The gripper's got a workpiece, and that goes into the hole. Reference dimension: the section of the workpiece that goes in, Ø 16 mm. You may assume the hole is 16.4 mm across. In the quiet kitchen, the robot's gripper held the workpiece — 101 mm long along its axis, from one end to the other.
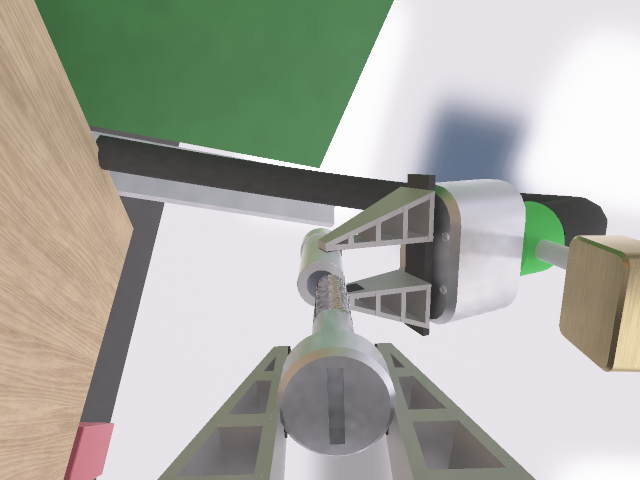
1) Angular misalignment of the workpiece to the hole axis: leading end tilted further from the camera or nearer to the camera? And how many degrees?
further, 4°
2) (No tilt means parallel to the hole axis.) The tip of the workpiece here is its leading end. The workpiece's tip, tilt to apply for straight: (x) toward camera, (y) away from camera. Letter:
x
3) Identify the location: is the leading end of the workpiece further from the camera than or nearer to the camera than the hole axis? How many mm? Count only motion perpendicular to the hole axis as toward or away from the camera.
0 mm
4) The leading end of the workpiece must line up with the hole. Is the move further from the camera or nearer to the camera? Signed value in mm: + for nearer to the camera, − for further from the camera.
0
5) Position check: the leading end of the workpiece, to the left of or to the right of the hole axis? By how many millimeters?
right, 5 mm
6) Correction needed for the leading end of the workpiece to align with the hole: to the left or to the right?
left
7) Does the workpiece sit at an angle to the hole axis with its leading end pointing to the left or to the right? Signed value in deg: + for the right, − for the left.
1
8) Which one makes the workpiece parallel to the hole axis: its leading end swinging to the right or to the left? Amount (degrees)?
left, 1°
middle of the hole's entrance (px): [321, 284]
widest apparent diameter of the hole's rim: 31 px
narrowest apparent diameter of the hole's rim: 29 px
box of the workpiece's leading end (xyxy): [317, 275, 344, 301]
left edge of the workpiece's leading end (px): [317, 289]
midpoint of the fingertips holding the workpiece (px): [332, 356]
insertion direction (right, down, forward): [0.00, -0.23, 0.97]
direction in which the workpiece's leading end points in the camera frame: [0.02, -0.16, 0.99]
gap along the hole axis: 5 mm
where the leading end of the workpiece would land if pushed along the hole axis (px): [330, 285]
